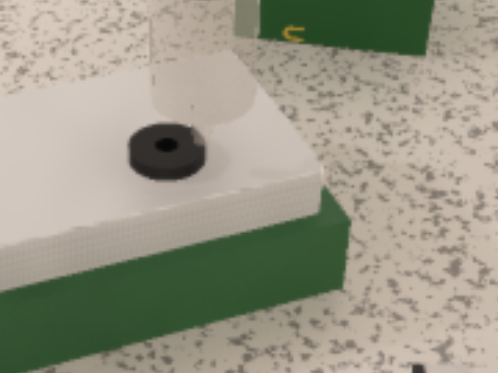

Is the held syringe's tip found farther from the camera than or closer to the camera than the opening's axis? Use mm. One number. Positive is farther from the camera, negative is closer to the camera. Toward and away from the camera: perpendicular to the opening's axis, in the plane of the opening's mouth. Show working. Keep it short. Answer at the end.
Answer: Leading end at (201, 140), opening at (166, 144)
Gap along the axis ≈ 4.1 mm
Pushed straight in, it lands at (201, 156)
Its miss has a component of 11.4 px closer to the camera
Scale that way ≈ 2.7 px/mm
Offset = 11.4 / 2.7 = 4.2 mm
So: -4.2
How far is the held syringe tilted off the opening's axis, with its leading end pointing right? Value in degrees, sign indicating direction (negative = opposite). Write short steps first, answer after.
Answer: Leading end at (201, 140)
30 mm back along its center line: (203, 17)
If it were straight, that would be at (203, 17)
The difference has a component of 0.0 px left
At about 5.07 px/mm, that's 0.0 / 5.07 = 0.0 mm
Its rear end leans asin(0.0 / 30) = 0° that way
So: 0
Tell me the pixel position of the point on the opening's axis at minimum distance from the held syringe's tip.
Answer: (166, 129)
